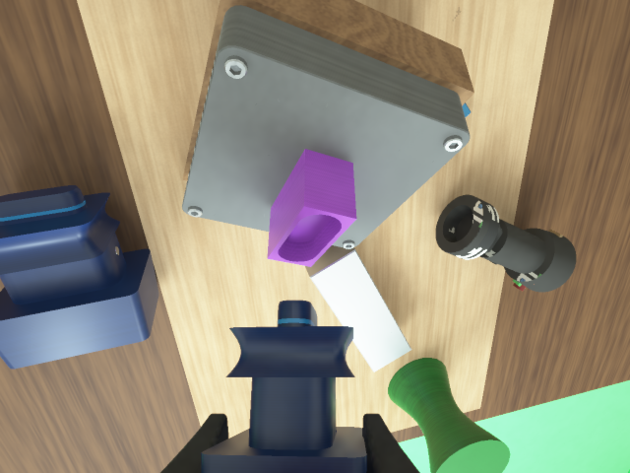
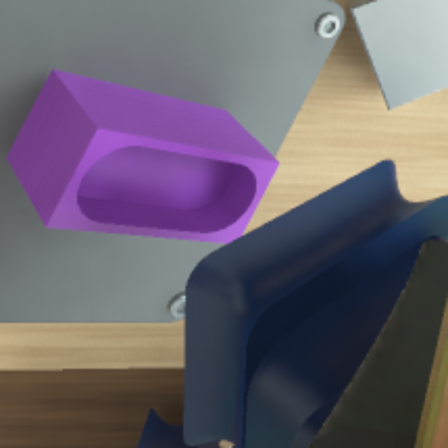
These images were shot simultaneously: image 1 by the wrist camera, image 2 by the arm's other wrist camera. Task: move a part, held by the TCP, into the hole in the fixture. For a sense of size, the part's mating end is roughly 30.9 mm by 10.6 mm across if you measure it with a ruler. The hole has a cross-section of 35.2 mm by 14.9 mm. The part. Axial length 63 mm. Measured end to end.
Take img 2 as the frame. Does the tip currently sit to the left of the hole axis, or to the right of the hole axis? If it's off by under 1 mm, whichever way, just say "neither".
Right
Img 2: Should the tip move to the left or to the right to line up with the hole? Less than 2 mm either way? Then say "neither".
Left
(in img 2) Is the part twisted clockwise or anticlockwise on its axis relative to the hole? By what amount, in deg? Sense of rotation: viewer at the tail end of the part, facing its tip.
Anticlockwise, 28.4 deg
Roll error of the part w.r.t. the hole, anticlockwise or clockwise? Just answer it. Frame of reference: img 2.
Anticlockwise
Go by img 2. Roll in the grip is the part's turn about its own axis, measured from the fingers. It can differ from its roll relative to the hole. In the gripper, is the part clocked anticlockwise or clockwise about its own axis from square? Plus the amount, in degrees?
Anticlockwise, 5.3 deg
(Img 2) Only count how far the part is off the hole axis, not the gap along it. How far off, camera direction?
5.9 mm too far from the camera.
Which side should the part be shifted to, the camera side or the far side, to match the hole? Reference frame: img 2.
The camera side, 5.9 mm.
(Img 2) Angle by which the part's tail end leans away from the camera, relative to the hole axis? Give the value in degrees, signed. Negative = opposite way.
+6.0
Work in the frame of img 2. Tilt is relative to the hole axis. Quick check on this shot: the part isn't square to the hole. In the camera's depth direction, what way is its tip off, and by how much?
Toward the camera, 6.0°
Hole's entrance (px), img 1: (307, 240)
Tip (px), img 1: (299, 307)
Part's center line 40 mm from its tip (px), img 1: (297, 439)
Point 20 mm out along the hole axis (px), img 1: (307, 293)
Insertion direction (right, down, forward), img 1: [0.00, -0.86, 0.50]
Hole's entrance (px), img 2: (174, 192)
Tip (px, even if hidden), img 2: (264, 266)
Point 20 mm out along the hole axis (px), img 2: (224, 254)
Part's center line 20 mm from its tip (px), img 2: (346, 331)
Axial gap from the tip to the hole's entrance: 22.6 mm
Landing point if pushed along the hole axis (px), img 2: (205, 197)
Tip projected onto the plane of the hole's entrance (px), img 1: (300, 249)
